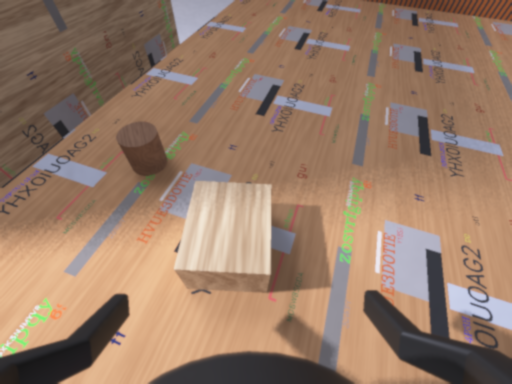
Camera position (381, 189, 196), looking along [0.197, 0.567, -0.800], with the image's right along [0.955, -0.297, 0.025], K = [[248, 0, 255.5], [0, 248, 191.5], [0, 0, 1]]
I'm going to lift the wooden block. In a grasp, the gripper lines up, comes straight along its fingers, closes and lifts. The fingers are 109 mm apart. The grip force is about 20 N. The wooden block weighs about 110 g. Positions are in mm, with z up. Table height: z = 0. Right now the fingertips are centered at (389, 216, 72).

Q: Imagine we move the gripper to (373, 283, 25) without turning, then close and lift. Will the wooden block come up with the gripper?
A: Yes.

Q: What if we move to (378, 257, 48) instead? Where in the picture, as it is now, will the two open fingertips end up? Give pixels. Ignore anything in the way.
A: (126, 252) and (300, 251)

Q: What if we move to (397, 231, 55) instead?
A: (156, 279) and (351, 277)
